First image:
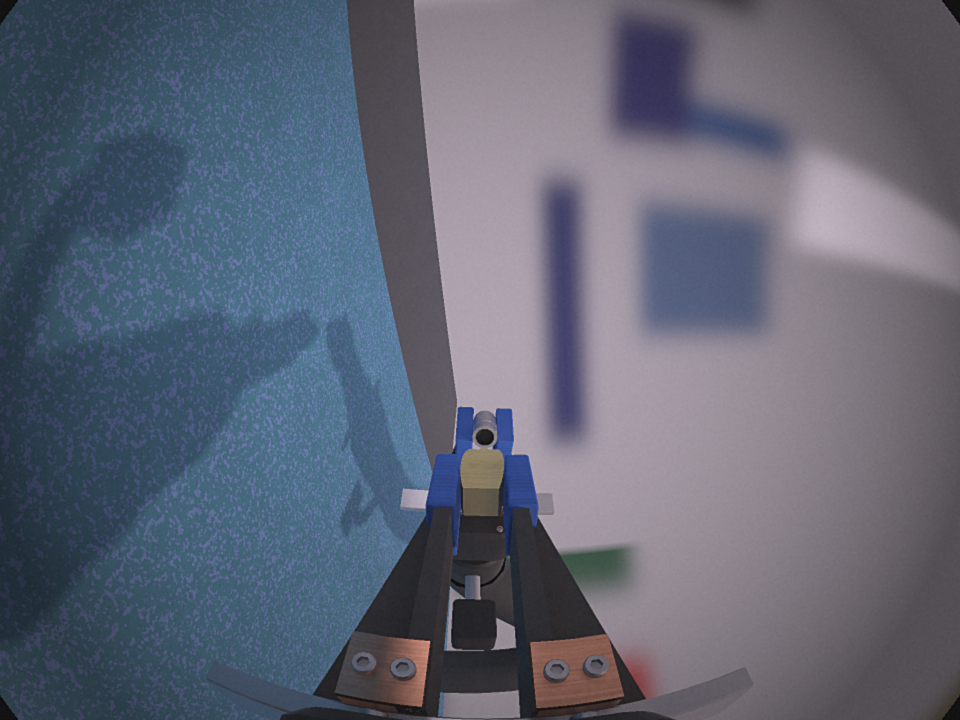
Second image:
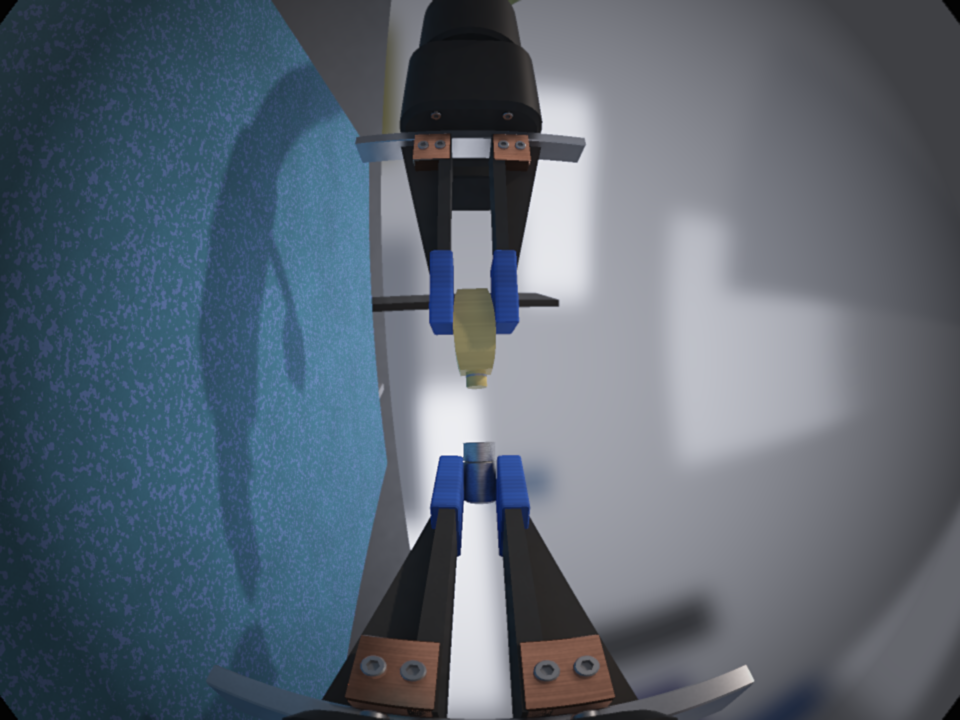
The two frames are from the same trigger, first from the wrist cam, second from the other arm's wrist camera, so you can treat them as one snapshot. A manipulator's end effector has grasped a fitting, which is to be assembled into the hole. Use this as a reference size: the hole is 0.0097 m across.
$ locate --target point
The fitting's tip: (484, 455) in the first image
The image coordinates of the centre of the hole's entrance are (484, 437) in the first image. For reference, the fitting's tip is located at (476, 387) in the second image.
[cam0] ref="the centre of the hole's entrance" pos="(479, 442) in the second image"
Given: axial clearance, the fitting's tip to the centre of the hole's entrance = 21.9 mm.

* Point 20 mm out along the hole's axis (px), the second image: (477, 392)
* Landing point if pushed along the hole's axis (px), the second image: (478, 442)
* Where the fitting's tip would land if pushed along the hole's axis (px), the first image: (484, 436)
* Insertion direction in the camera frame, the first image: [0.01, -0.21, 0.98]

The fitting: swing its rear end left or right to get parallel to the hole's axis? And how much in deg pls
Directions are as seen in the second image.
Right, 2°

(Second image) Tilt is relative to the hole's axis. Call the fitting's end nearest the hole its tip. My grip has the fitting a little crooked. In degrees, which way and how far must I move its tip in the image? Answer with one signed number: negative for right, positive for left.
2°
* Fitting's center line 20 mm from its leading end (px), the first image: (482, 475)
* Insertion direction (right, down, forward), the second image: [0.02, 0.98, -0.20]
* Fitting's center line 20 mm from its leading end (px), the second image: (474, 340)
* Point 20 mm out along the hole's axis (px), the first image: (484, 454)

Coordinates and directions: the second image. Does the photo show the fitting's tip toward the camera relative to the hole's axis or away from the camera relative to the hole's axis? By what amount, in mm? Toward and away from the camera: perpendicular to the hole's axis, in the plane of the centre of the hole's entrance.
Away, 0.4 mm

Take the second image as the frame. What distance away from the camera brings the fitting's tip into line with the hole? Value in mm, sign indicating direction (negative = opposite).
-0.4

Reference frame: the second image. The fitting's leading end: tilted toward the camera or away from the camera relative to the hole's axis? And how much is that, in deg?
Toward, 2°

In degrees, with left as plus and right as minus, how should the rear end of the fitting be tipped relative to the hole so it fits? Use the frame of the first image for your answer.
-2°

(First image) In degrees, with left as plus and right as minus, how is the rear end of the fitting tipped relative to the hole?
+2°
